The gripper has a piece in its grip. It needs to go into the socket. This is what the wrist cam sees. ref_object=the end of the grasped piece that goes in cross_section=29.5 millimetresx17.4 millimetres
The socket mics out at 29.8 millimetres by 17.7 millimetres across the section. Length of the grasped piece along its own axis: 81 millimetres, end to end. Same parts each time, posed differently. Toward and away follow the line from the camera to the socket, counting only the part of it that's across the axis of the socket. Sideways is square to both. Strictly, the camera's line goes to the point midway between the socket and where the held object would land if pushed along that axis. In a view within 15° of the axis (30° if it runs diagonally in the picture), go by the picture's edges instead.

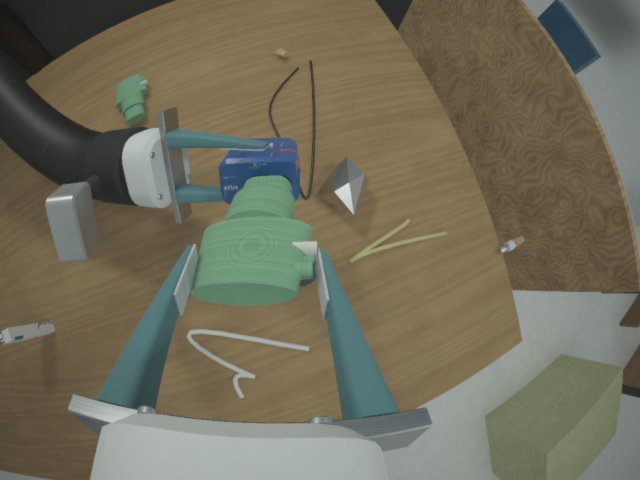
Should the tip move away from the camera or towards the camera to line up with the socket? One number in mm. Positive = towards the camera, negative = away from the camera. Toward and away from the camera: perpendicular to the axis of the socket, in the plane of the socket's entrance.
-3.2
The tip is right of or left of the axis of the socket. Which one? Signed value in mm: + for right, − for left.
-0.6
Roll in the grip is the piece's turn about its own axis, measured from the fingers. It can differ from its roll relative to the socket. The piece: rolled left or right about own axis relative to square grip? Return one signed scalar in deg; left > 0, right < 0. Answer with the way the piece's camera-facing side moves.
+9
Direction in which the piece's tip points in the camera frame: [-0.01, -0.65, 0.76]
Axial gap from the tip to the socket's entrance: 8.4 mm

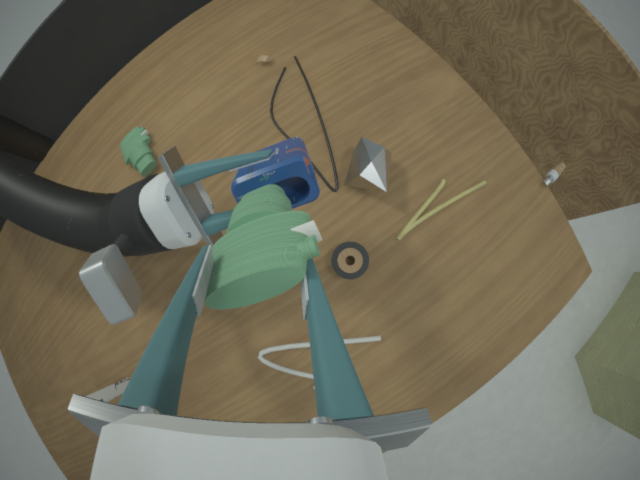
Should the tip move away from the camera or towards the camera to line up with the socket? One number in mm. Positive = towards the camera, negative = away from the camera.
+5.5
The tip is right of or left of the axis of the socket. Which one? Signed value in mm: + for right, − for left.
-14.2
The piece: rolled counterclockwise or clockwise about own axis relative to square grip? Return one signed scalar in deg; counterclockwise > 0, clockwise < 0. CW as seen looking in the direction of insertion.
+26
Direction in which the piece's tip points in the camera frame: [-0.12, -0.54, 0.83]
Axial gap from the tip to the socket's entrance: 0.1 mm

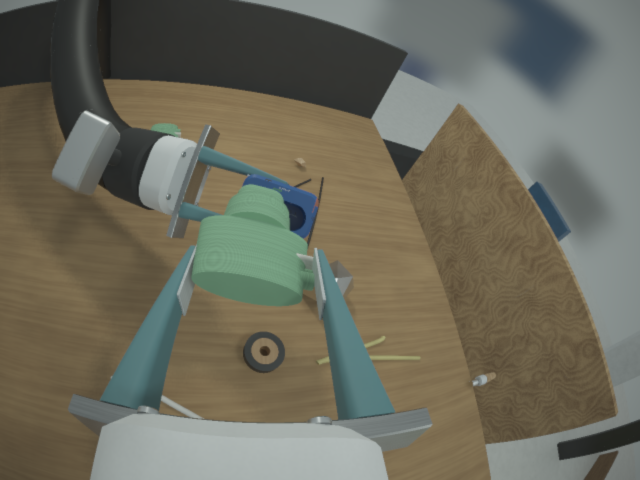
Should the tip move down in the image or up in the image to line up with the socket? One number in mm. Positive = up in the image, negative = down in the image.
-9.5
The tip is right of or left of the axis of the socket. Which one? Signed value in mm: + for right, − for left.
-14.8
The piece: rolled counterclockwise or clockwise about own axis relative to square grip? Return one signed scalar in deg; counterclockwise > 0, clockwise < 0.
-13
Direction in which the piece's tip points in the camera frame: [-0.11, -0.55, 0.83]
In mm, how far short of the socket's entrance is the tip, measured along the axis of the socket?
Hard to tell when looking along the axis: about 4 to 24 mm. A side view would settle it.

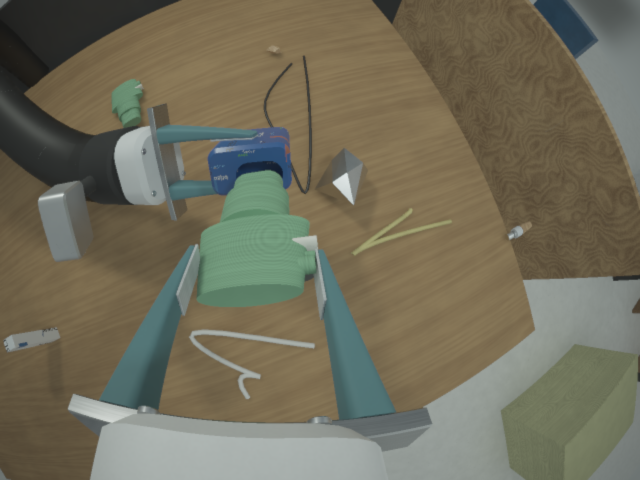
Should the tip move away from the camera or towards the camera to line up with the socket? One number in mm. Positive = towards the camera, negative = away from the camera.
+2.7
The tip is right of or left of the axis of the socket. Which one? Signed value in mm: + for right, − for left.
+0.9
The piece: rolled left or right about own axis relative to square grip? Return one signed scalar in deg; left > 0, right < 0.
+11
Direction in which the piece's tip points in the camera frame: [-0.10, -0.69, 0.72]
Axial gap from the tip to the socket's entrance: 7.4 mm

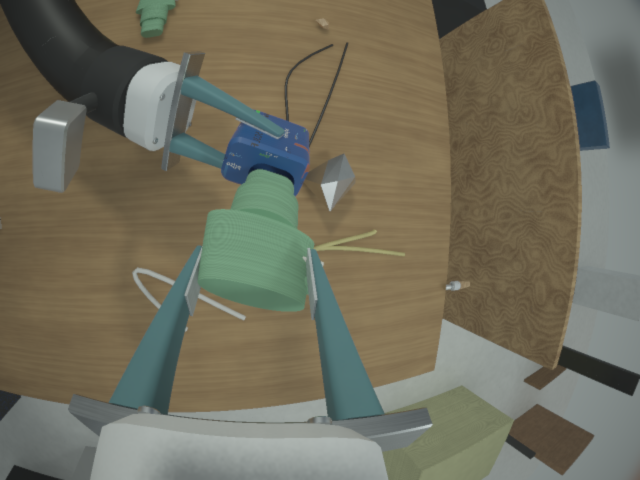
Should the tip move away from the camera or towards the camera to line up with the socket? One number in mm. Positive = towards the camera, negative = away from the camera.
+0.1
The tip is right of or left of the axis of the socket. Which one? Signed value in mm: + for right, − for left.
+0.1
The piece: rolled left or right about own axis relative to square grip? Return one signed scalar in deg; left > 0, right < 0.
-17
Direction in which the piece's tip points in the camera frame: [-0.04, -0.68, 0.73]
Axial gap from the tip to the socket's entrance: 6.3 mm

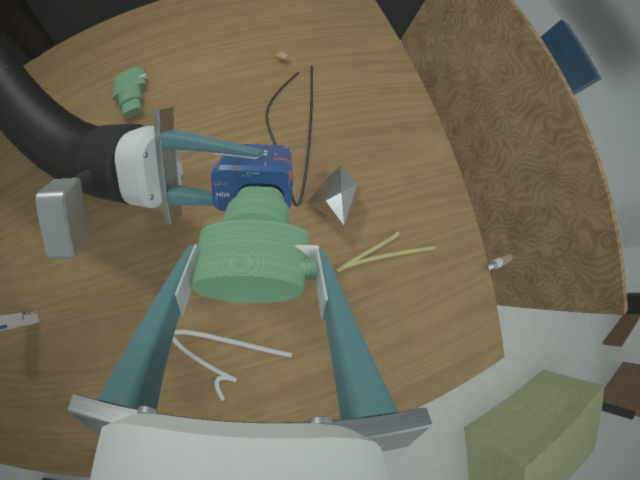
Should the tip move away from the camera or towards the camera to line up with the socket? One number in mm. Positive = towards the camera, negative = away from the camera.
0.0
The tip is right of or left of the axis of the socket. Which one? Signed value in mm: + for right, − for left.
0.0
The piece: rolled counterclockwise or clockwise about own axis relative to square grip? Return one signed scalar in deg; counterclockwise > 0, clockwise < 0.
0
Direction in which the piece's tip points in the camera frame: [-0.11, -0.55, 0.83]
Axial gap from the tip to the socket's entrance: 3.6 mm

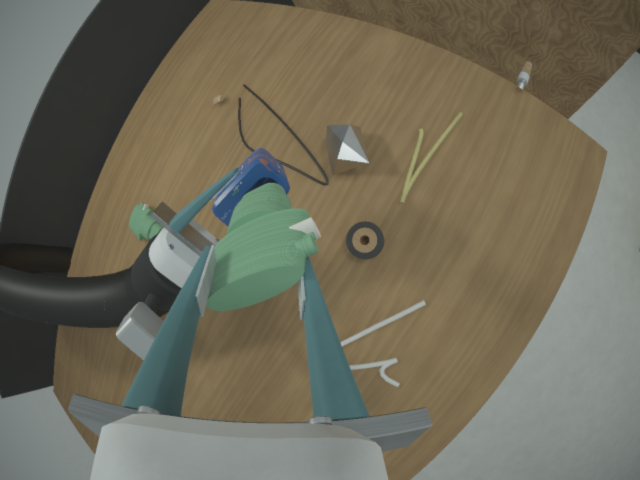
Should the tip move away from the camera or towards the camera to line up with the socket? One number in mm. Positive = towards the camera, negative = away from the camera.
-2.3
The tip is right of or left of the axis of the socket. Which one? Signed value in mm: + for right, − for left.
+2.1
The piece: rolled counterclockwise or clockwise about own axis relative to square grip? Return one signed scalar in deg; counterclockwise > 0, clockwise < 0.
+30
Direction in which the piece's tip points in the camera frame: [-0.11, -0.55, 0.83]
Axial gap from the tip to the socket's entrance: 12.7 mm

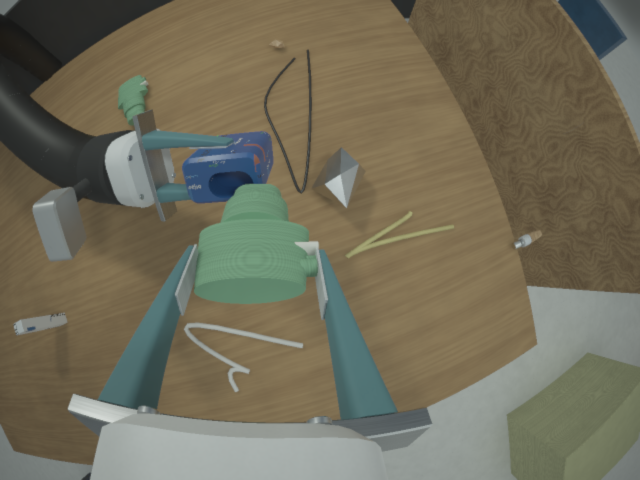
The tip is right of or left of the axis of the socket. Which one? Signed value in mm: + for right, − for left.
+18.5
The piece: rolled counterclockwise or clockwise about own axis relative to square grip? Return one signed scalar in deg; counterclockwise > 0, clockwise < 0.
+3
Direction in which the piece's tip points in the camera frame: [-0.13, -0.57, 0.81]
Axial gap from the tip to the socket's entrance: 2.9 mm
